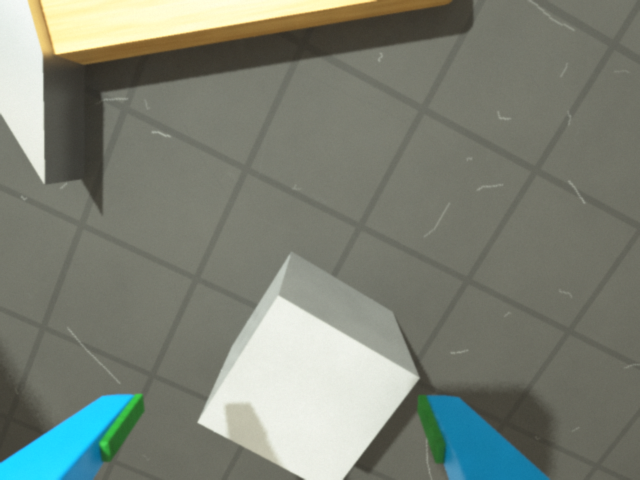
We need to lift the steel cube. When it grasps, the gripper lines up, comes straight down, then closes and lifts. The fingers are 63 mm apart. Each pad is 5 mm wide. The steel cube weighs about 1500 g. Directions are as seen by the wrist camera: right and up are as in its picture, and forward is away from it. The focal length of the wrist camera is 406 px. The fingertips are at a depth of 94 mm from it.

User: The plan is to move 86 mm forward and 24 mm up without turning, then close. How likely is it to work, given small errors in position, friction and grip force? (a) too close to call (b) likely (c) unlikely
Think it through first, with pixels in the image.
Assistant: Open fingertips: [228, 270] and [370, 270]
Their height above the table: 13 mm
Way in: clear.
The fingers overlap it by 44 mm from their tips.
They meet a corner or a slope.
That's too steep for friction to hold.
Answer: c

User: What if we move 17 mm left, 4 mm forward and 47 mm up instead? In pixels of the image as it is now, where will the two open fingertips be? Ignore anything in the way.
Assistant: [80, 201] and [342, 200]

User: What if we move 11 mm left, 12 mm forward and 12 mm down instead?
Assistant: [122, 429] and [365, 430]

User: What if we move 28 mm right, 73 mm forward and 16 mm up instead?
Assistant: [290, 291] and [444, 291]

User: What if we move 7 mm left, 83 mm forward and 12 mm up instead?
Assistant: [210, 298] and [355, 298]

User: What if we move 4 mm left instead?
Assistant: [125, 401] and [398, 402]

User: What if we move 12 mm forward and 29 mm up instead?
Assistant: [164, 273] and [406, 273]

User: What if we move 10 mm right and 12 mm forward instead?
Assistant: [201, 384] and [444, 384]
